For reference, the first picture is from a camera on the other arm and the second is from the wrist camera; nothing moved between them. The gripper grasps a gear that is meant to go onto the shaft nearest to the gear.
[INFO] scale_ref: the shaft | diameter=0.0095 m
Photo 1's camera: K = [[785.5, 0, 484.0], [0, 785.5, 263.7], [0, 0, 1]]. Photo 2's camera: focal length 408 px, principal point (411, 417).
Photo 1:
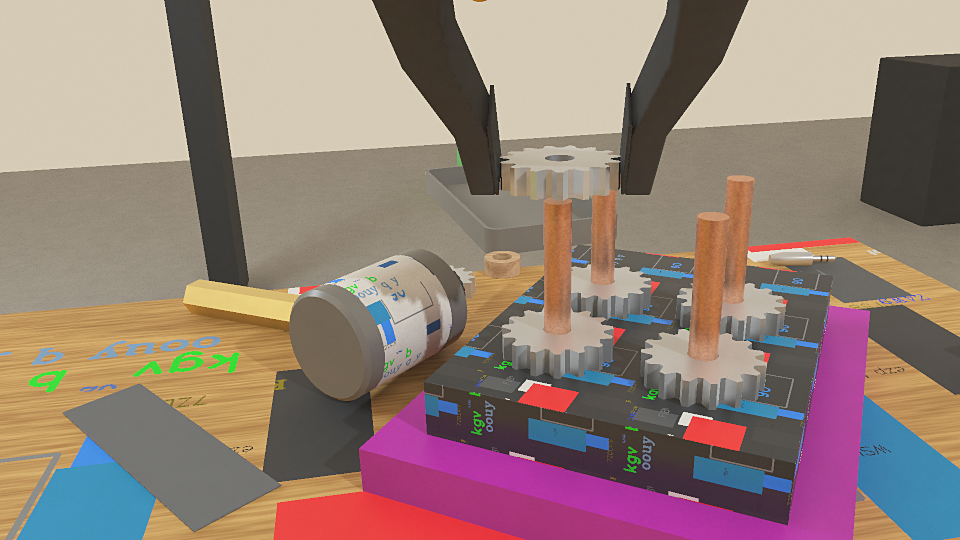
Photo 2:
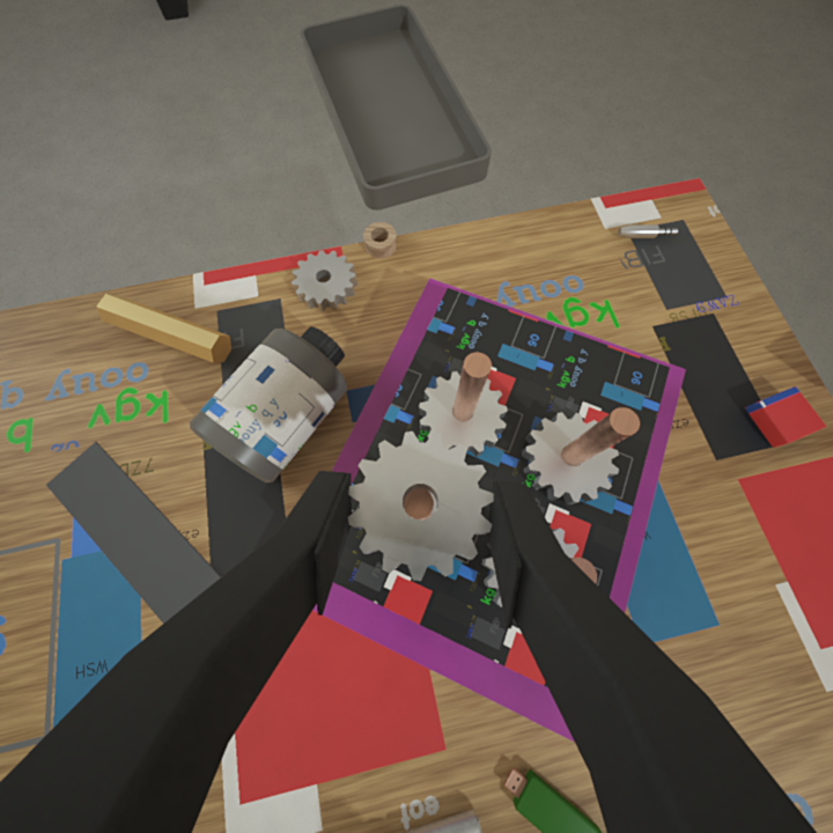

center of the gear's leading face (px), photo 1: (559, 184)
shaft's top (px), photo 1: (557, 200)
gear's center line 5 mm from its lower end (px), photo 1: (559, 170)
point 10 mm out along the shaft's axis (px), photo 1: (558, 171)
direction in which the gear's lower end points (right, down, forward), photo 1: [0.03, 0.94, 0.34]
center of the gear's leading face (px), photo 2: (420, 505)
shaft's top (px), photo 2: (418, 503)
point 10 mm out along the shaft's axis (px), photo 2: (418, 498)
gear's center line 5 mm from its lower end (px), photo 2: (420, 503)
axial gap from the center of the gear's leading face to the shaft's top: 5.8 mm
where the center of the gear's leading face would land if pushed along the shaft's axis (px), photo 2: (420, 507)
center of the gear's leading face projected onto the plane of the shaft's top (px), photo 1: (559, 202)

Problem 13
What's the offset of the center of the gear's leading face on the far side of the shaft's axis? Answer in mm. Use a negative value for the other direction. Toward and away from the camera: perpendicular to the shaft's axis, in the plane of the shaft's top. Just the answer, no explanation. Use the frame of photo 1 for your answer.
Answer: -1.4

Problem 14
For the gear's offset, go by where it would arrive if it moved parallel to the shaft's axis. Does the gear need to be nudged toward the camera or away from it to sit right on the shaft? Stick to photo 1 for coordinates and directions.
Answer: Away from it

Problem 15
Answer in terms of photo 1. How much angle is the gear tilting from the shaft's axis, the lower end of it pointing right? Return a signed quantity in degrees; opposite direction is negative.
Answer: 0.0
